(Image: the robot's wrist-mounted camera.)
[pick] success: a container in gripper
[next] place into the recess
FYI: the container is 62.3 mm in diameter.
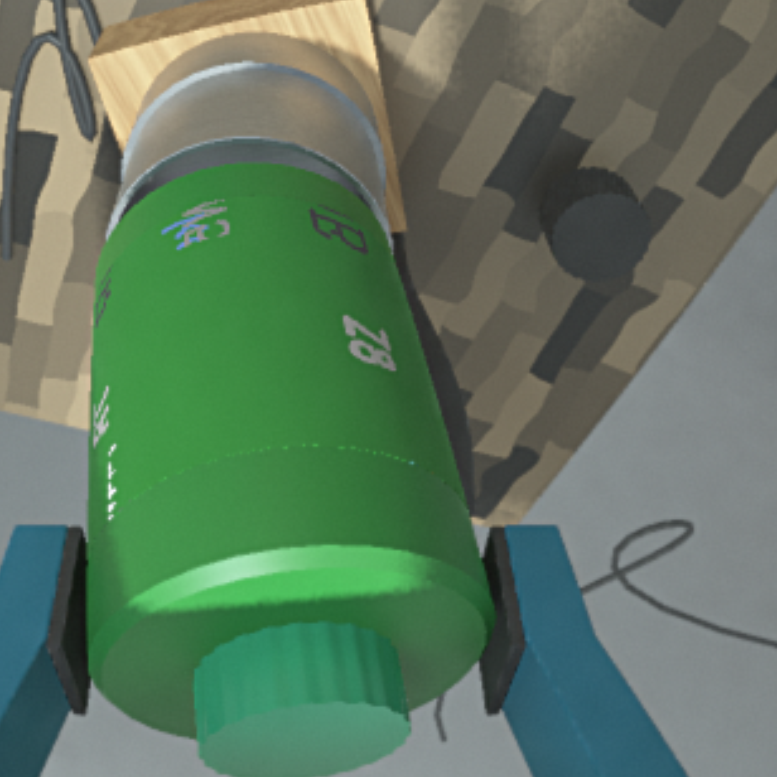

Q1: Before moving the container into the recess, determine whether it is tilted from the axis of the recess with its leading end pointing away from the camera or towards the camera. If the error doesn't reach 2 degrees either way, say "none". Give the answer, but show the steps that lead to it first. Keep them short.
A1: Leading end at (244,281)
50 mm back along its center line: (268,466)
If it were straight, that would be at (234,446)
The difference has a component of 20.4 px away from the camera
At about 4.14 px/mm, that's 20.4 / 4.14 = 4.9 mm
Its rear end leans asin(4.9 / 50) = 6° that way, so its leading end points towards the camera
So: towards
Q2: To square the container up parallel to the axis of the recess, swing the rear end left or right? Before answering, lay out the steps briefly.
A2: Leading end at (244,281)
50 mm back along its center line: (268,466)
If it were straight, that would be at (234,446)
The difference has a component of 35.5 px right
At about 5.84 px/mm, that's 35.5 / 5.84 = 6.1 mm
Its rear end leans asin(6.1 / 50) = 7° that way, so its leading end points left
So: left
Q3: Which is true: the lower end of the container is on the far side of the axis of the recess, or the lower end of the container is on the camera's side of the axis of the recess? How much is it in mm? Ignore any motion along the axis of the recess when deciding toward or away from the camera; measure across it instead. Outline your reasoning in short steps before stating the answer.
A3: Leading end at (244,281), recess at (248,267)
Gap along the axis ≈ 20.8 mm
Pushed straight in, it lands at (247,231)
Its miss has a component of 35.0 px towards the camera
Scale that way ≈ 3.63 px/mm
Offset = 35.0 / 3.63 = 9.6 mm
So: camera's side, 9.6 mm
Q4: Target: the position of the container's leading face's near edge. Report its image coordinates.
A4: (253,165)
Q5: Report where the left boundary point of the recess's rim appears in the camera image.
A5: (111,261)
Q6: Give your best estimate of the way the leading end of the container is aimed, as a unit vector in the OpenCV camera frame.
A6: [-0.11, -0.85, 0.52]
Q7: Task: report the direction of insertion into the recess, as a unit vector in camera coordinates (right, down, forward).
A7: [0.00, -0.79, 0.61]
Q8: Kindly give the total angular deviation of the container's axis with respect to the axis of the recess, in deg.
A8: 9 degrees
